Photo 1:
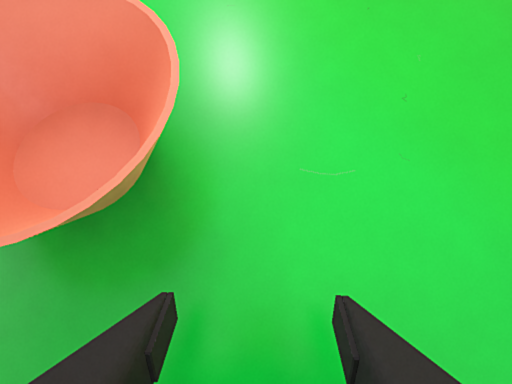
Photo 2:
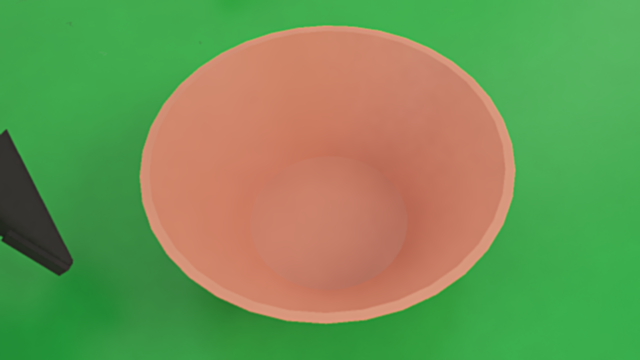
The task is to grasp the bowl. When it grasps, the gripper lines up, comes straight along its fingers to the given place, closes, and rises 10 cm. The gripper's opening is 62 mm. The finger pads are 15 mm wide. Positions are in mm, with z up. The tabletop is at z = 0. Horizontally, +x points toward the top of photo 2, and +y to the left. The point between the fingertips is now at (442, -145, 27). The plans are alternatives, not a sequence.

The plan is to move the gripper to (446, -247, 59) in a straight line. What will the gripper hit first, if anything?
The bowl

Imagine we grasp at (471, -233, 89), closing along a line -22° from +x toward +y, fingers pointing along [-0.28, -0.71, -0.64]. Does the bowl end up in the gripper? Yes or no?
No

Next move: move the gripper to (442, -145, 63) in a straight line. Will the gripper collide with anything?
No

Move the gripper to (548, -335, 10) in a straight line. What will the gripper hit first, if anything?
The bowl
